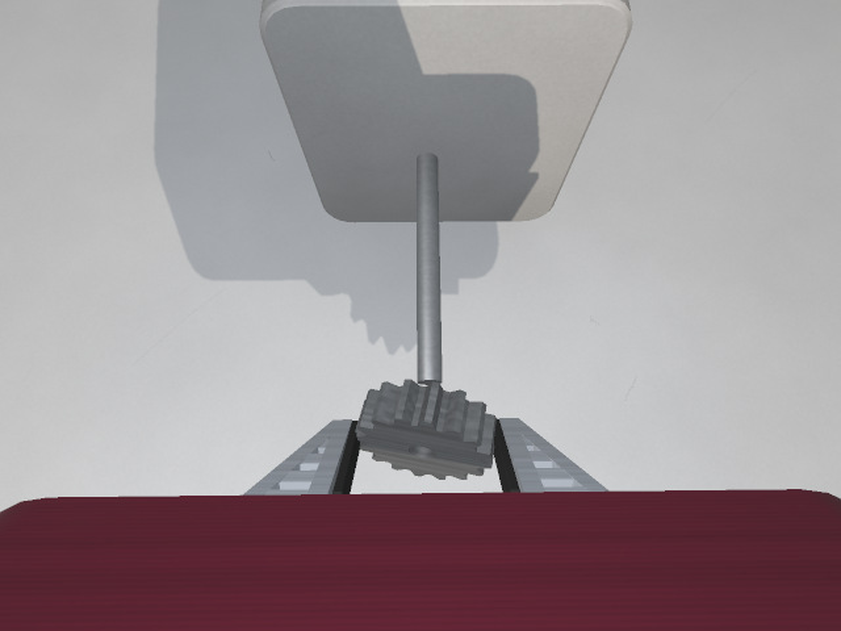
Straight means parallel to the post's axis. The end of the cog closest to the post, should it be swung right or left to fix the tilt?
It should be swung left.
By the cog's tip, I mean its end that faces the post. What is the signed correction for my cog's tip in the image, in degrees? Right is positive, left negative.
-11°
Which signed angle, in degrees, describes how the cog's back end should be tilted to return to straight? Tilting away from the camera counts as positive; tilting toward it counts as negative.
+18°
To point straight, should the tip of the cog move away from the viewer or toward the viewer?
toward
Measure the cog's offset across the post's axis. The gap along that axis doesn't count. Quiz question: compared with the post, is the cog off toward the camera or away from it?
Away from it
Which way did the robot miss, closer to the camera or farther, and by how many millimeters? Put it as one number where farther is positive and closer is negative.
+2.8 mm
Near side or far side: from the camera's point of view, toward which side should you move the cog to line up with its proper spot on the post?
Near side
